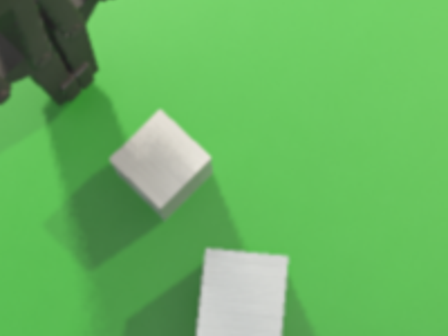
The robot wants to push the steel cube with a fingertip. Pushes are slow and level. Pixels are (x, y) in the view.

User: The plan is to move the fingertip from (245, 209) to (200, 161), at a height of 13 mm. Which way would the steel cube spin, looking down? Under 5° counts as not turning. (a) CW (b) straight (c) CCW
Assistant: c
